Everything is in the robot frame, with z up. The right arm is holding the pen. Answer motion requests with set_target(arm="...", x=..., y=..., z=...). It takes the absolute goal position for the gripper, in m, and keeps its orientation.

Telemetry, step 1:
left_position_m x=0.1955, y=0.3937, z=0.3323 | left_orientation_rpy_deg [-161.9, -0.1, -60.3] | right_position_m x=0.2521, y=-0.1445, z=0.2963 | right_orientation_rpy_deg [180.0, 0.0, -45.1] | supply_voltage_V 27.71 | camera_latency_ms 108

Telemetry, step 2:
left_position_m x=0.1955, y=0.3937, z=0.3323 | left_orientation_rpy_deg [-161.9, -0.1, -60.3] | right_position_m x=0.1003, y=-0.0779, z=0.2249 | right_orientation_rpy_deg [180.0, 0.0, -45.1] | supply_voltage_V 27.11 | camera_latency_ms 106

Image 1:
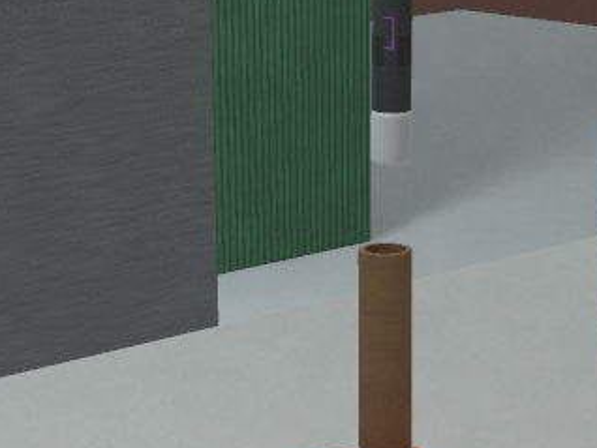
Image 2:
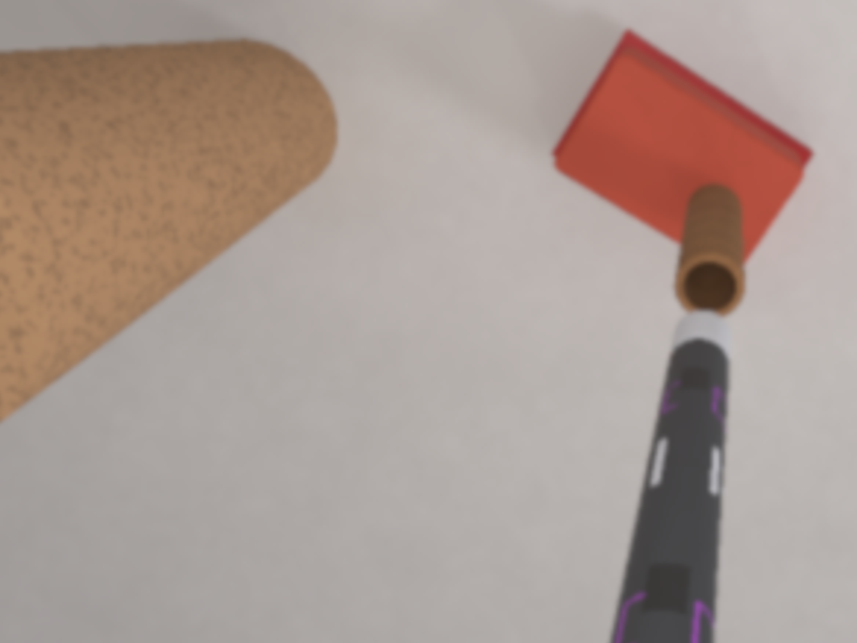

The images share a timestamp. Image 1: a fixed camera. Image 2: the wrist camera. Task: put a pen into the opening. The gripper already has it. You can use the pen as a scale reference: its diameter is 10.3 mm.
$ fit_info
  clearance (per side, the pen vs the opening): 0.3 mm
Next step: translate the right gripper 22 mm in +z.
set_target(arm="right", x=0.1003, y=-0.0779, z=0.2469)
